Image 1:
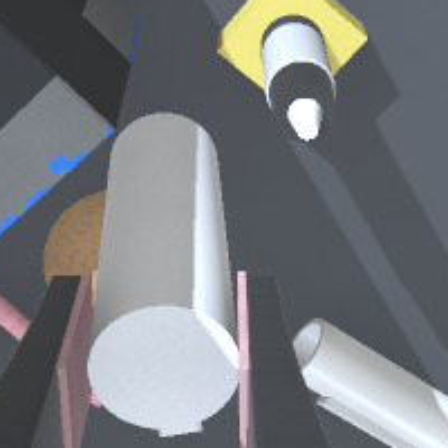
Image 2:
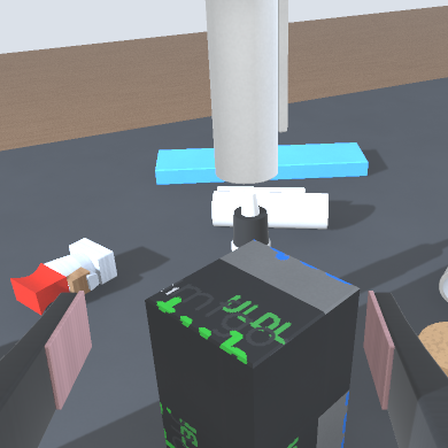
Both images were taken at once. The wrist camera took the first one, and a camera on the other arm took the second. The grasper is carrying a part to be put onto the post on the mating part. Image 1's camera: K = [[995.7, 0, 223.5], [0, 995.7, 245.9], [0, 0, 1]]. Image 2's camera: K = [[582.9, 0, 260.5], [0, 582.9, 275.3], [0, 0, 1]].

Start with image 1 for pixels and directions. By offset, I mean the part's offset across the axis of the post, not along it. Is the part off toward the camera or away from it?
toward
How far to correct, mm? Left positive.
-25.5 mm
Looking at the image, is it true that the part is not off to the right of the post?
Yes
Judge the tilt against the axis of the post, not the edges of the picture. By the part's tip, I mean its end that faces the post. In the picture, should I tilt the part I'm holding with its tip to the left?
No
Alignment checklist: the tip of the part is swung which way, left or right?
left
